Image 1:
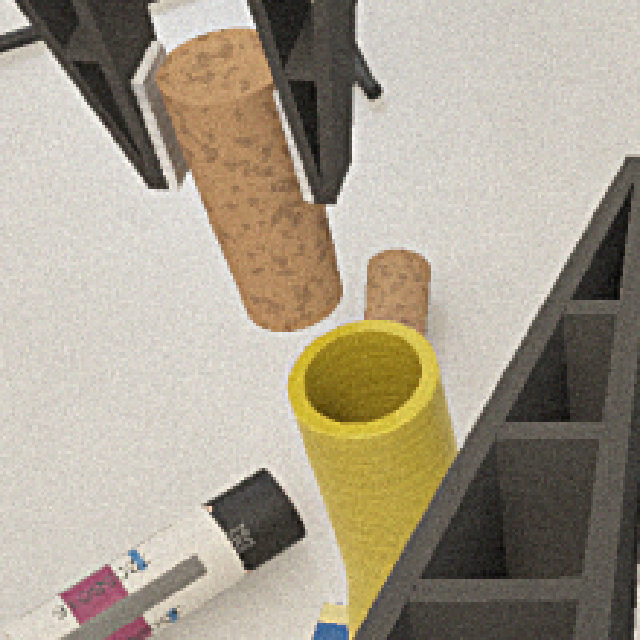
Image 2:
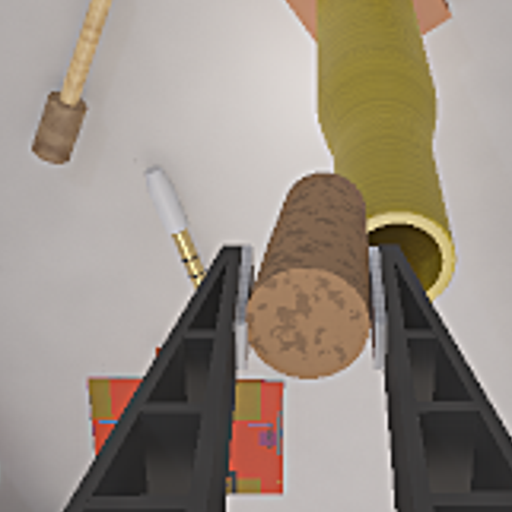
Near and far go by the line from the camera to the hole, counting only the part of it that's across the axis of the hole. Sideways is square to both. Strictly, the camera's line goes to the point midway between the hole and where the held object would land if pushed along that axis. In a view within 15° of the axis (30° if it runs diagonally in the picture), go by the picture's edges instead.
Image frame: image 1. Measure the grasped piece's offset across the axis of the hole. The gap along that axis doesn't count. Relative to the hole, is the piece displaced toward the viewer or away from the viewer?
Away from the viewer
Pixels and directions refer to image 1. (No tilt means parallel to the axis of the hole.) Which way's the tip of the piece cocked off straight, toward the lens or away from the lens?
Toward
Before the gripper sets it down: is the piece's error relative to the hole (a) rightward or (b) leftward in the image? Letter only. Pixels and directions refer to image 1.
b
